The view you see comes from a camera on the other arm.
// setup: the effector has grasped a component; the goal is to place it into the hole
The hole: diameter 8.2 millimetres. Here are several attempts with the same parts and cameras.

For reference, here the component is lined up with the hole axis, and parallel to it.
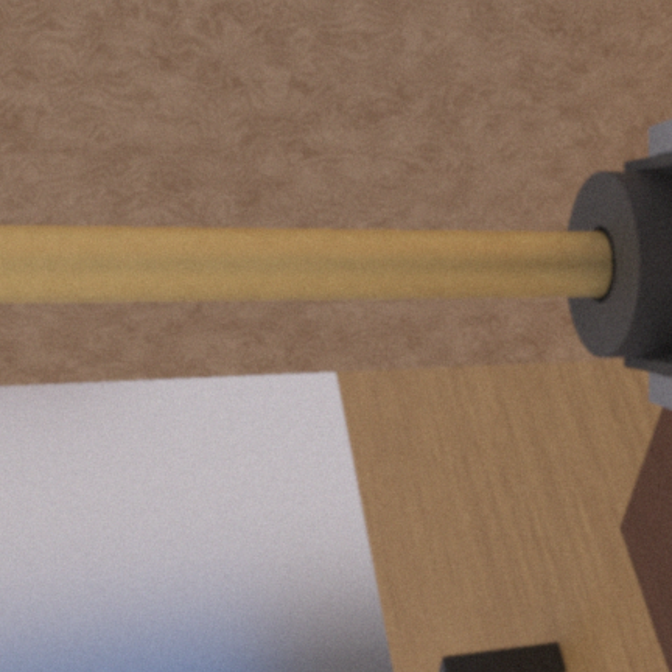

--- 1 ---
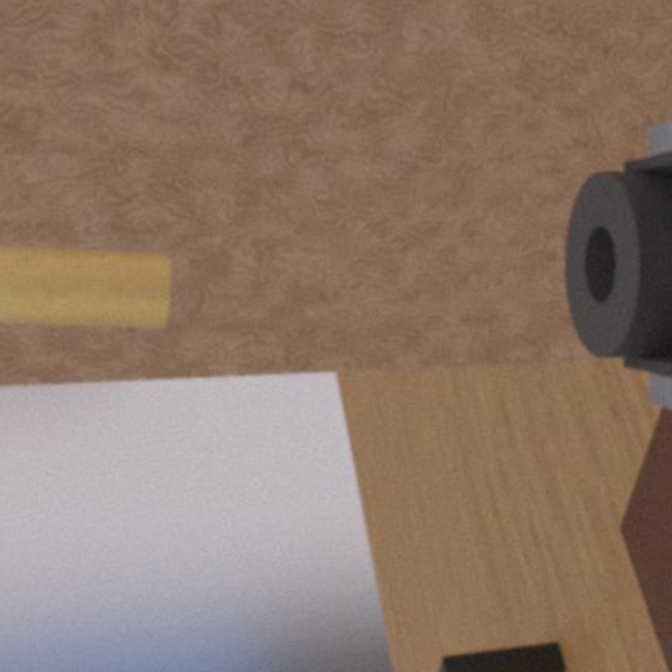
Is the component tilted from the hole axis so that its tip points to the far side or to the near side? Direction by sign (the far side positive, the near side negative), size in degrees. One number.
1
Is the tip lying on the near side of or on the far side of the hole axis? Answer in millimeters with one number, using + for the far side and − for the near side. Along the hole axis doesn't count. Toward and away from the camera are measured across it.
2.5
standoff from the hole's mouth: 42.6 mm

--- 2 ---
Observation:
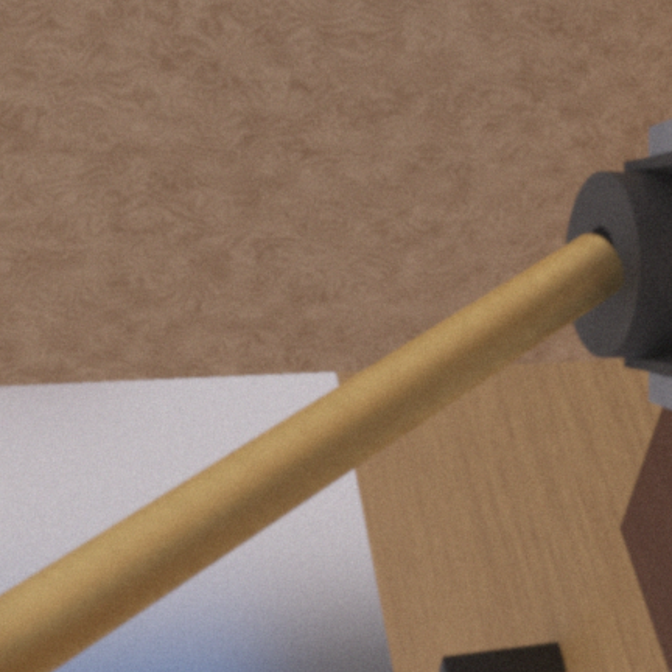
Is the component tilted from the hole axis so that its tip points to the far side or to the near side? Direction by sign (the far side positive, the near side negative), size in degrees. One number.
20
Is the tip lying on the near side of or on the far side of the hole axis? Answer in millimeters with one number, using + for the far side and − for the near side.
-4.2
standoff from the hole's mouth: 1.9 mm

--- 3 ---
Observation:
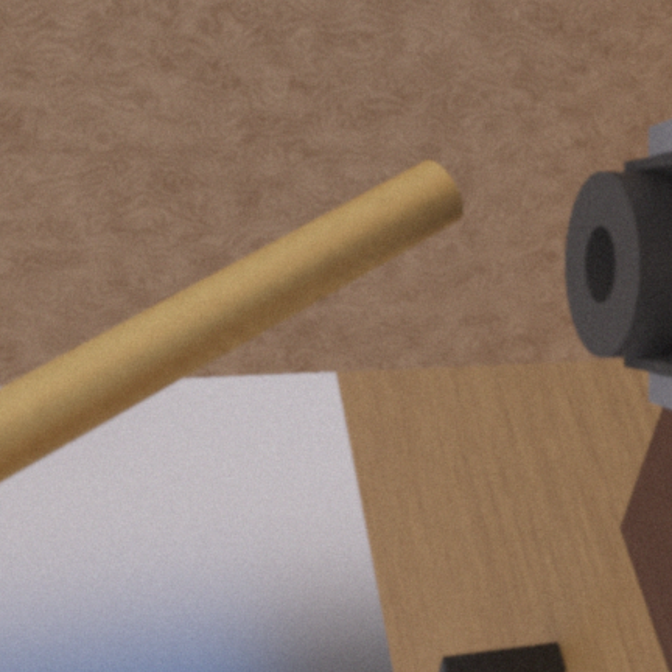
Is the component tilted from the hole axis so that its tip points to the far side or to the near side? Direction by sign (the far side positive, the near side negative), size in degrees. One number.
10
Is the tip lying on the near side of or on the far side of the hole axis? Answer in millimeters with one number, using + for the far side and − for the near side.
0.0
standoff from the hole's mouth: 17.1 mm

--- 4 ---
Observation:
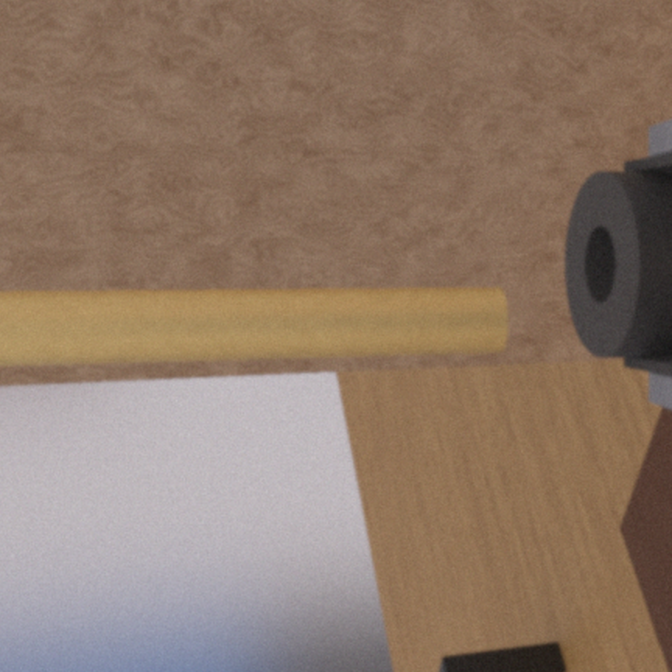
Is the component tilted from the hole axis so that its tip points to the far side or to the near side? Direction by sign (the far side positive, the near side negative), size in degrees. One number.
-5
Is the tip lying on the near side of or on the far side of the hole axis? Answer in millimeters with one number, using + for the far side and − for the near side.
2.9
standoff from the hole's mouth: 10.1 mm

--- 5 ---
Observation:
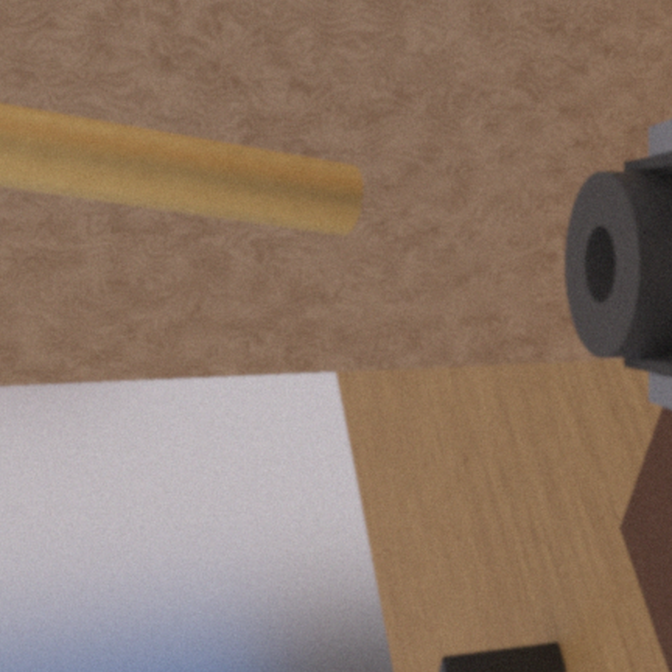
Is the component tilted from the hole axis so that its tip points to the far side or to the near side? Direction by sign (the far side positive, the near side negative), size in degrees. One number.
9
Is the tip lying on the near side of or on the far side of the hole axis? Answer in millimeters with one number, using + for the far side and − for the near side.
-1.8
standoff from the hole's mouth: 26.8 mm
